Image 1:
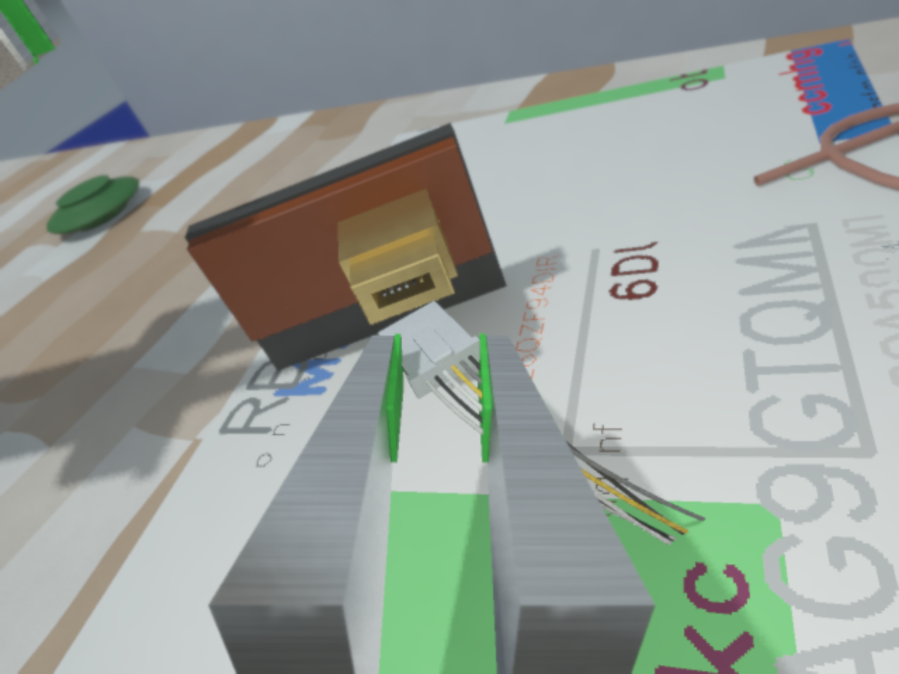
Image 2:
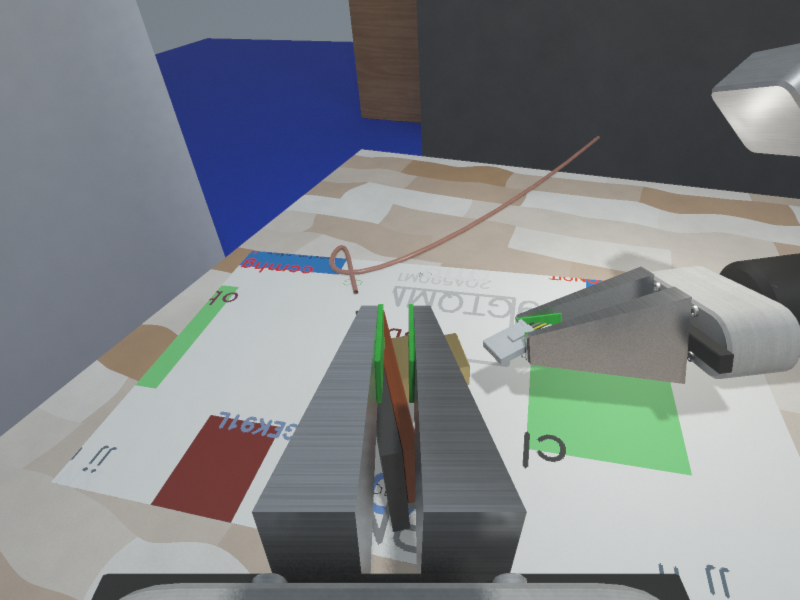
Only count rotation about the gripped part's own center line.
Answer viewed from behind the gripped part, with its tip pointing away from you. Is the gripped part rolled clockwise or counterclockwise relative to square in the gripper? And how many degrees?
Counterclockwise, 22 degrees
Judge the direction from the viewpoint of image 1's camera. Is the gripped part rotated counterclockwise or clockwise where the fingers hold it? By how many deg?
Counterclockwise, 22 degrees
